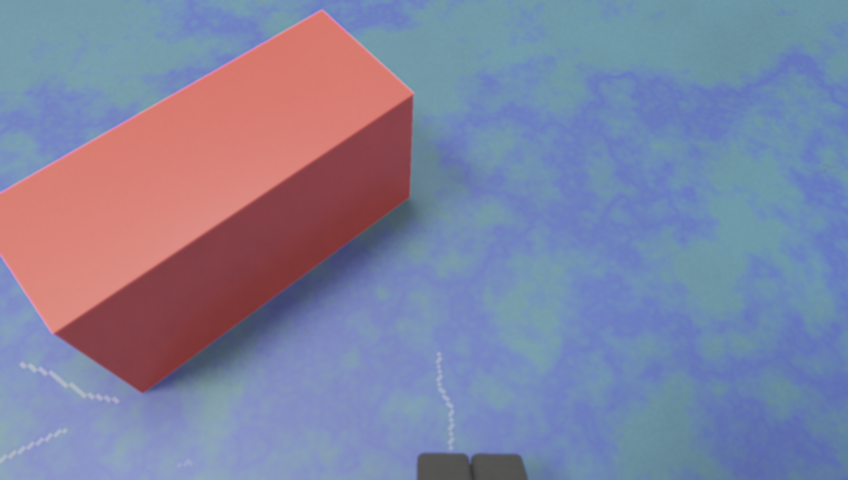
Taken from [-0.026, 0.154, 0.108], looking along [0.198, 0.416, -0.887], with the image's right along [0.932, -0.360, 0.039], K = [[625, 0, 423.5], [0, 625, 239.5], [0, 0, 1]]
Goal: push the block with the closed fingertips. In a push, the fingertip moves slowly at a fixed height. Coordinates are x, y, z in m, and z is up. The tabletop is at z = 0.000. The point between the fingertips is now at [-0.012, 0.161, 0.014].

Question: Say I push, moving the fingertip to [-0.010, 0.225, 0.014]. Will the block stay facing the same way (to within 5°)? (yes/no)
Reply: no

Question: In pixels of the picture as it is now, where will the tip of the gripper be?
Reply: [343, 129]
